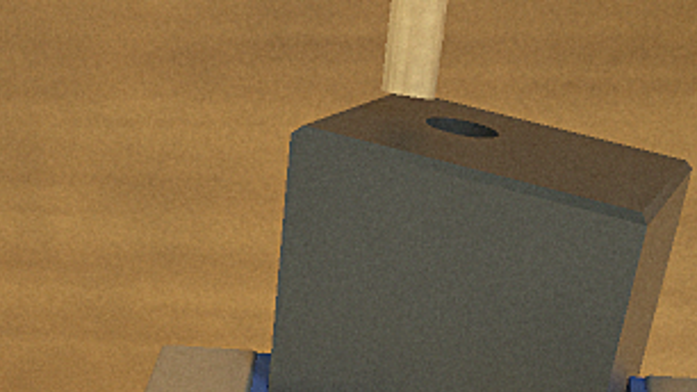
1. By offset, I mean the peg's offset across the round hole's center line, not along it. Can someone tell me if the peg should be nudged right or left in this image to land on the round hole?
It should be nudged right.
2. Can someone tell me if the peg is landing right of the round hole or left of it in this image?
It's landing left of it.
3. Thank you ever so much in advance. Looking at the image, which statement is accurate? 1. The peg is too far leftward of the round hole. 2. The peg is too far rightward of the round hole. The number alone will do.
1
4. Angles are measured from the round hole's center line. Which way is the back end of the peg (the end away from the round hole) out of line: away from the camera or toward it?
Away from the camera
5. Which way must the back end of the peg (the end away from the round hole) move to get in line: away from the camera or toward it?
Toward it
